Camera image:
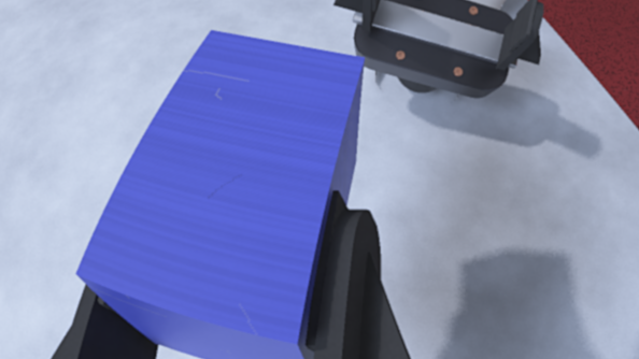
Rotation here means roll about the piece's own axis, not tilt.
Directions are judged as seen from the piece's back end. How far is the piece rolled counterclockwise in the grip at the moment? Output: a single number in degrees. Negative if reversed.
-15
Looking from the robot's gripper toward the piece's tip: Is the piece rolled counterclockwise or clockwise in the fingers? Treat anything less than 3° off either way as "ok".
clockwise
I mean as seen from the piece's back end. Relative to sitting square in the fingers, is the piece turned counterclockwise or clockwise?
clockwise
